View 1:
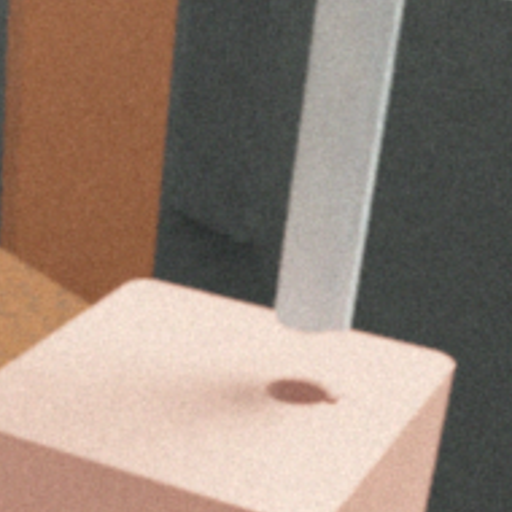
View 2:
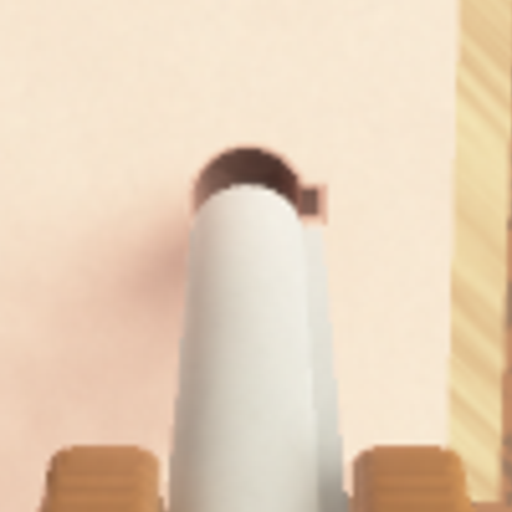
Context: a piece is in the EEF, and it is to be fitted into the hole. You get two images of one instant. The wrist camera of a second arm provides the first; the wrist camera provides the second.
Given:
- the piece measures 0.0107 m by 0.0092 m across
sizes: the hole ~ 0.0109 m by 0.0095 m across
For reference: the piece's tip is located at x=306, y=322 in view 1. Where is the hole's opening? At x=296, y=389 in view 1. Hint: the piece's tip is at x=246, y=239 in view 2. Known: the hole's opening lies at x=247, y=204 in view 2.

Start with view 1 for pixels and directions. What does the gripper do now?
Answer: It's lined up and straight, so push it straight in.
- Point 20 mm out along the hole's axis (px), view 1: x=315, y=262
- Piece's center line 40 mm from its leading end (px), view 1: x=347, y=42
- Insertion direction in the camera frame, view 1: [-0.05, 0.87, 0.50]
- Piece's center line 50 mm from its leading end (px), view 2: x=243, y=464
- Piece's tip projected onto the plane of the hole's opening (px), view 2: x=247, y=204
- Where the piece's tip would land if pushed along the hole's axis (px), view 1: x=296, y=389
